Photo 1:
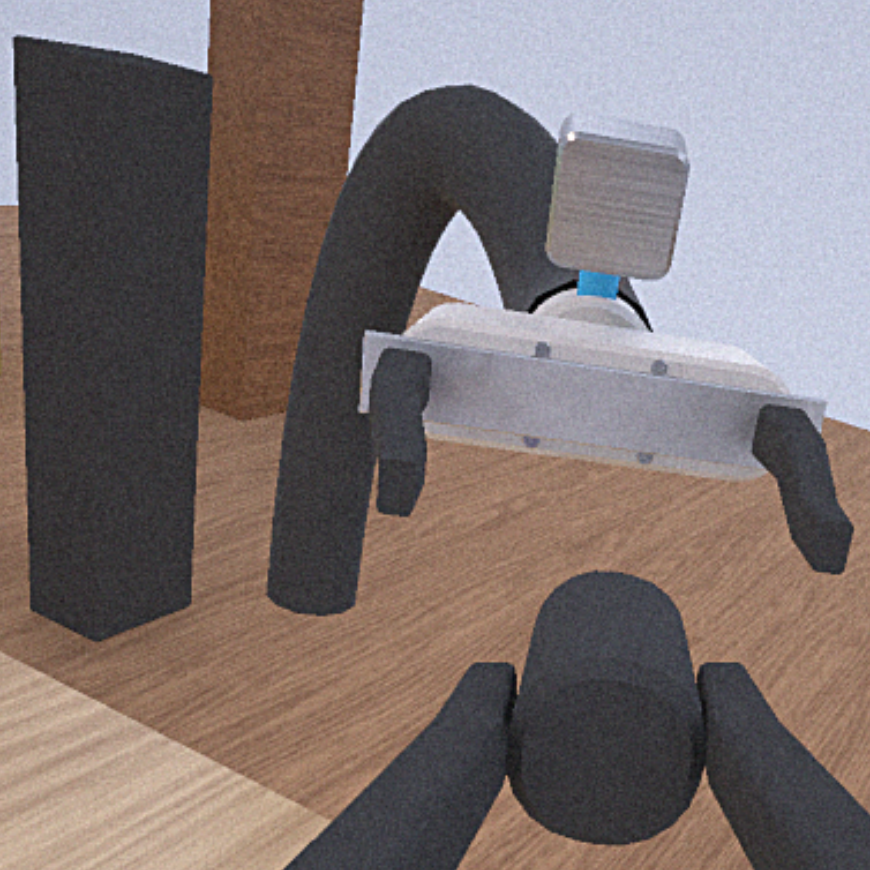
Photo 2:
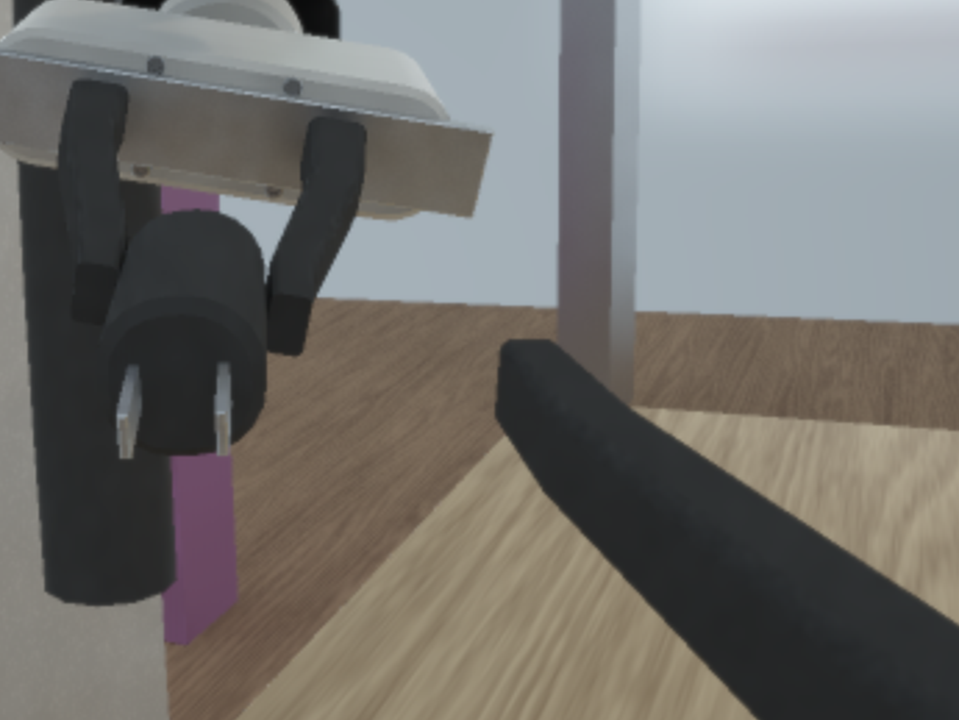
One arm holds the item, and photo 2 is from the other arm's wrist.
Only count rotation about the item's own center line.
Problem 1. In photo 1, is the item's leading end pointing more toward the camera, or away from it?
away
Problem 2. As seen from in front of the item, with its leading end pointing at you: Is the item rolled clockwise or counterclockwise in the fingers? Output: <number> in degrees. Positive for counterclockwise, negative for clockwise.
12
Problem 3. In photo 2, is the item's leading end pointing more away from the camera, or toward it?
toward
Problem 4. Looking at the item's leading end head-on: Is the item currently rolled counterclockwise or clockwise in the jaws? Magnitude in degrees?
counterclockwise, 12°
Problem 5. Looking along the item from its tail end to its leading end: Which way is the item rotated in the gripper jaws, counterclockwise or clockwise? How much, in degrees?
clockwise, 12°
